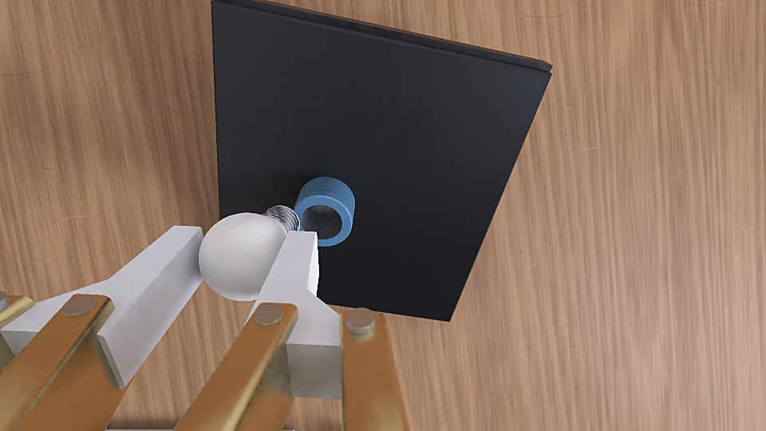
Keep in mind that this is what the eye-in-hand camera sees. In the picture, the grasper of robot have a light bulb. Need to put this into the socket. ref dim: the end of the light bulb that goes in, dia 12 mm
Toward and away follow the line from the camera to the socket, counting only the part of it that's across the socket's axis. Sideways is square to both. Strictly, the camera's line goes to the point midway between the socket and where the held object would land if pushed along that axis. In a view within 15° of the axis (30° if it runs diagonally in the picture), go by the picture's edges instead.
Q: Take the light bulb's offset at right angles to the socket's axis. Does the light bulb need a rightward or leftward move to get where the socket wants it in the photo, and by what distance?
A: Rightward, 11 mm
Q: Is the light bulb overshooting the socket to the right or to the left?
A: left
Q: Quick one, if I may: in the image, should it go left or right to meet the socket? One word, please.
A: right
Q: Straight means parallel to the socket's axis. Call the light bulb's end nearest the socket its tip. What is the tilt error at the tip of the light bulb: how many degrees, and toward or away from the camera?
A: 11° away from the camera
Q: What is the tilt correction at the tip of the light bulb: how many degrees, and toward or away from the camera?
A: 11° toward the camera
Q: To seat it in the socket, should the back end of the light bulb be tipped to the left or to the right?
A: right
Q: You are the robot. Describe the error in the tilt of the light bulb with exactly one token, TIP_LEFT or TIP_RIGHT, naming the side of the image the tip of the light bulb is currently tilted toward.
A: TIP_RIGHT
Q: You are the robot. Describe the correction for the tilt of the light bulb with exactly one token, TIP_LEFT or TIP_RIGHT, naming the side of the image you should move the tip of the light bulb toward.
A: TIP_LEFT
